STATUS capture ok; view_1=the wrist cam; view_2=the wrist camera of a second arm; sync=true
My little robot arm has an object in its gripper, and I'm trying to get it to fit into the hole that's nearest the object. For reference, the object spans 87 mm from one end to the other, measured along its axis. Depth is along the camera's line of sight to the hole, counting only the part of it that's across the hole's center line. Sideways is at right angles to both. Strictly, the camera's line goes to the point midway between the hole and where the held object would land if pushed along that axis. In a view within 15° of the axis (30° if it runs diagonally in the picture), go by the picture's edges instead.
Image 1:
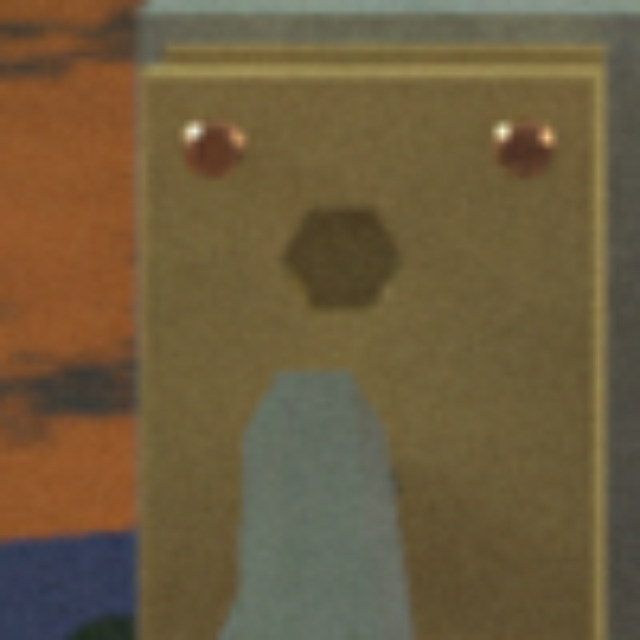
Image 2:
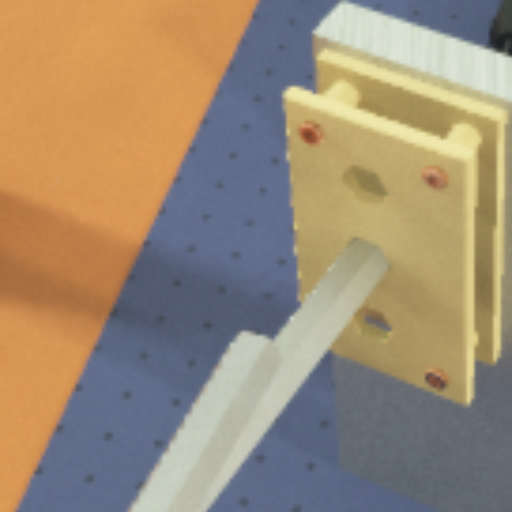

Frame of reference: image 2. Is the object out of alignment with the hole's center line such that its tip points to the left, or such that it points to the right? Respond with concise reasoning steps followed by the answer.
Tip at (258,348)
20 mm back along its center line: (196,454)
If it were straight, that would be at (180,448)
The difference has a component of 16.3 px to the right
At about 7.14 px/mm, that's 16.3 / 7.14 = 2.3 mm
Its back end leans asin(2.3 / 20) = 7° that way, so its tip points to the left
Answer: left
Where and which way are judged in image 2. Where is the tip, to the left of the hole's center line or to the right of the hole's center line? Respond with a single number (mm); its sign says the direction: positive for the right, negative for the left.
2.9
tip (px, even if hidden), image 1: (314,428)
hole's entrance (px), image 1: (341,261)
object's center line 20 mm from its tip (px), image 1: (319,528)
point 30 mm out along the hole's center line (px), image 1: (292,365)
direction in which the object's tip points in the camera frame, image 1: [-0.13, 0.00, 0.99]
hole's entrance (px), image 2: (364,186)
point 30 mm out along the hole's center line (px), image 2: (263,311)
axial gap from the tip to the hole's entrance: 34.4 mm
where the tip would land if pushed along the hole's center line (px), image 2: (374,202)
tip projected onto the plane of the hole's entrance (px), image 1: (366,299)
